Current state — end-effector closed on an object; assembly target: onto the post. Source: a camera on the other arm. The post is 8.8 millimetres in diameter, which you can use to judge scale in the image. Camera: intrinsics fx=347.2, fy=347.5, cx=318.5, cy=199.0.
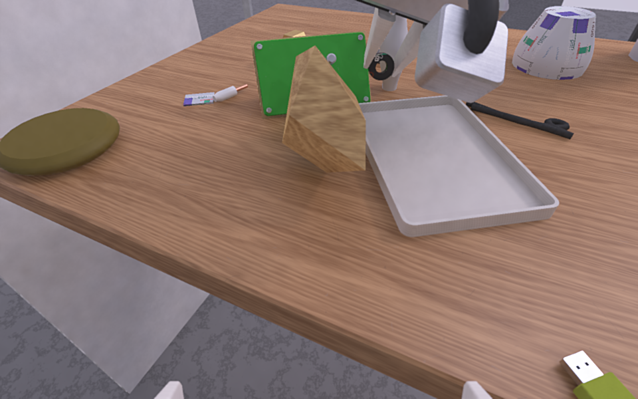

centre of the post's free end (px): (331,58)
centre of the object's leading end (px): (380,66)
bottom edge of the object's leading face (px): (379,79)
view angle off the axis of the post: 16°
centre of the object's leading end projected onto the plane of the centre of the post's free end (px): (377,67)
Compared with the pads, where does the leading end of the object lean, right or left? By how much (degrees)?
Hard to tell from this view: somewhere between 14° left and 23° right. A closer look or another angle would help.
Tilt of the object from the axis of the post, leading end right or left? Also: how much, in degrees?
Hard to tell from this view: probably between 16° left and 16° right. I'd look again from closer, or from another side.
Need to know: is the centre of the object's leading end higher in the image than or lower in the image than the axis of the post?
lower
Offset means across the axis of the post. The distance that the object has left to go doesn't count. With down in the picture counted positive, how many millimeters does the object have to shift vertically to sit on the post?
-6.8 mm
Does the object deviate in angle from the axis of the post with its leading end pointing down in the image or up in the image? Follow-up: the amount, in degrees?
Can't tell exactly from this view: probably between 42° up and 9° up. I'd look again from closer, or from another side.
